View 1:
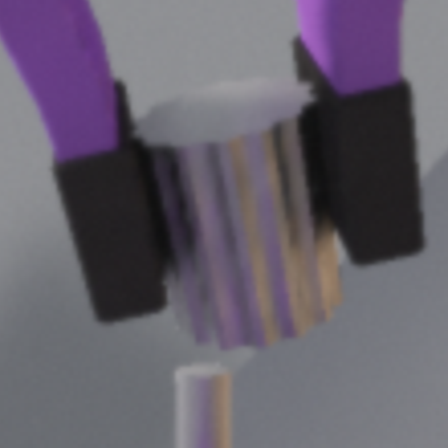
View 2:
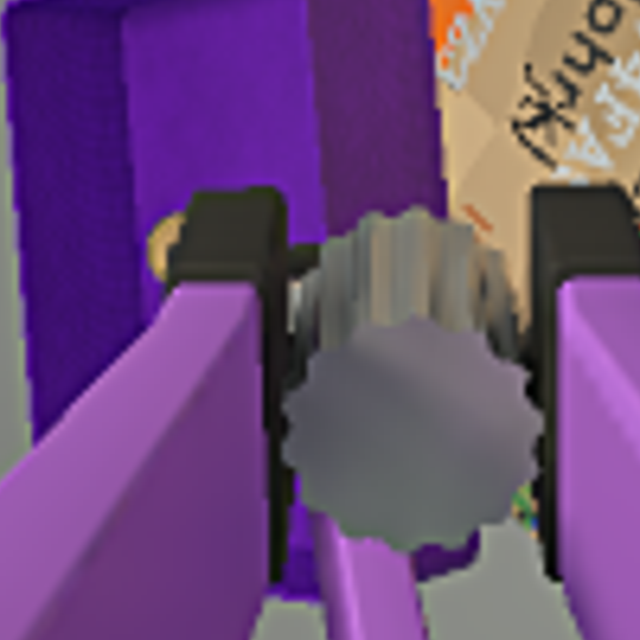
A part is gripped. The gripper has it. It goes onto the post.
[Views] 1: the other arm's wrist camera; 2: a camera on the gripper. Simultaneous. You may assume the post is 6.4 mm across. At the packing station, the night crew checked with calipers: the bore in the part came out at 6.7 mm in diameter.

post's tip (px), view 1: (203, 370)
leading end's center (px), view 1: (259, 306)
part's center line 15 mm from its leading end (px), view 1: (235, 183)
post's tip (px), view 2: (322, 330)
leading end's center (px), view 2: (409, 313)
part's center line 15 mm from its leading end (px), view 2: (410, 389)
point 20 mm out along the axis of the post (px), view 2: (364, 355)
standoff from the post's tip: 7.1 mm
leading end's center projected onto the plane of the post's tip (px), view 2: (392, 306)
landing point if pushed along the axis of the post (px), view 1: (258, 366)
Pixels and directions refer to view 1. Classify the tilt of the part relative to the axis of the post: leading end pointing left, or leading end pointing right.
right
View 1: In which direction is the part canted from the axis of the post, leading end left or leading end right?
right
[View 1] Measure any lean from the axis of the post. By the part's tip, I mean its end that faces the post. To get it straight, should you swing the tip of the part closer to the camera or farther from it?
closer
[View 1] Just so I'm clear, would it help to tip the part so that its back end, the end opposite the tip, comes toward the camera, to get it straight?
No
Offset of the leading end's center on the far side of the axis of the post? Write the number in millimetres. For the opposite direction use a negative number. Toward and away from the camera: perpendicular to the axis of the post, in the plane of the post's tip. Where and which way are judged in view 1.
2.2
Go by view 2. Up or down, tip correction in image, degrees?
Down 18.3°
